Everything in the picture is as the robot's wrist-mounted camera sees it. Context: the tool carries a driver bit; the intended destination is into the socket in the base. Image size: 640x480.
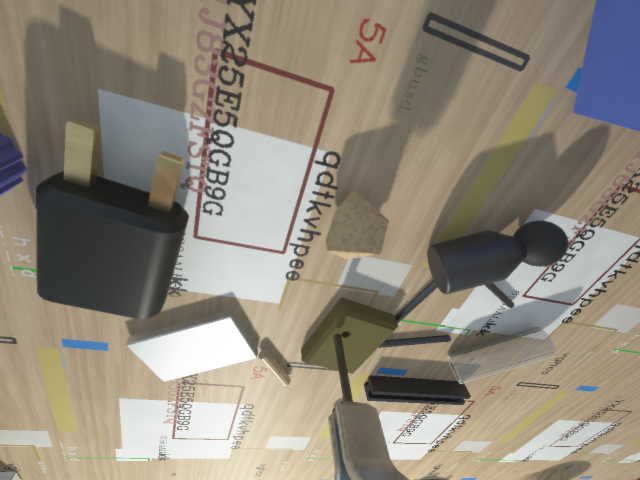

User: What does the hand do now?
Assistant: Shift the driver bit 4.1 mm to the right and 3.3 mm away from the viewer. Then slide it straight in.
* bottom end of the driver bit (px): [337, 335]
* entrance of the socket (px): [346, 334]
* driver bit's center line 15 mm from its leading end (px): [342, 365]
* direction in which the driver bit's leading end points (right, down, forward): [-0.09, -0.56, 0.83]
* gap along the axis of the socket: 2.0 mm
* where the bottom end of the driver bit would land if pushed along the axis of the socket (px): [336, 331]
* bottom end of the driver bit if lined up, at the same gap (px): [347, 338]
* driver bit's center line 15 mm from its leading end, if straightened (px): [342, 365]
